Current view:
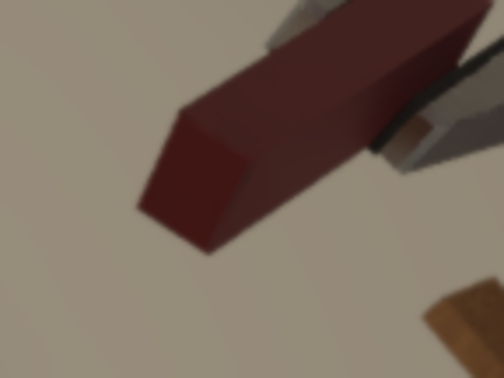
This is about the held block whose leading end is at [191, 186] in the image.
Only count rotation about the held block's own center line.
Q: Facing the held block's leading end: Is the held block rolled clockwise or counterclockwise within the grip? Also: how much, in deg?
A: 12° counterclockwise
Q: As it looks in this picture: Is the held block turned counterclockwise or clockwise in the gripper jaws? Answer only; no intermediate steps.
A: counterclockwise
